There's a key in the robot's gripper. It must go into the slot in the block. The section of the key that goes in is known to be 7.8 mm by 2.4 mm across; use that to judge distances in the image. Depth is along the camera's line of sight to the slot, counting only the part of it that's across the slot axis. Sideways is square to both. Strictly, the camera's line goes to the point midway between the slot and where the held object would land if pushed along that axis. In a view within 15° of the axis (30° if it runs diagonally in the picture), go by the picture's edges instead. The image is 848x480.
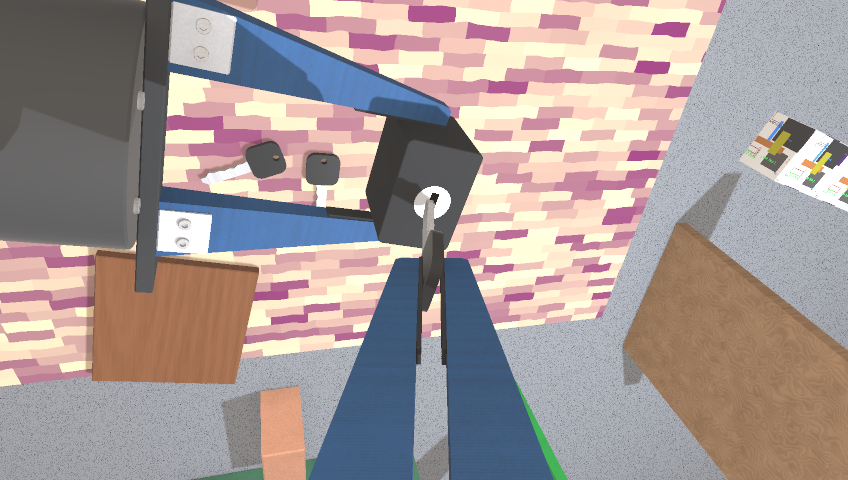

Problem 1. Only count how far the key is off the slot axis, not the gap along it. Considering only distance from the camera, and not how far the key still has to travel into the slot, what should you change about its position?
Move it farther from the camera

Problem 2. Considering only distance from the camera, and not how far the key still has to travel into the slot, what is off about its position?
It is too close to the camera

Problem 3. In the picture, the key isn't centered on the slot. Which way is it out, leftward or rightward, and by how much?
Leftward, 0.9 mm

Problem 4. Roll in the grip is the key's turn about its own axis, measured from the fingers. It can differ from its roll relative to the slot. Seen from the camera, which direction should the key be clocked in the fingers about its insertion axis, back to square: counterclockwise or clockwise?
counterclockwise

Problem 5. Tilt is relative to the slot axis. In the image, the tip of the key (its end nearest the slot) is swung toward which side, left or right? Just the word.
right

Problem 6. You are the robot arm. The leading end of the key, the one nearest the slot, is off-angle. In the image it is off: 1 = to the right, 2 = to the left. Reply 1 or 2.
1

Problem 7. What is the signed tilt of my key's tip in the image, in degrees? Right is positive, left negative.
13°
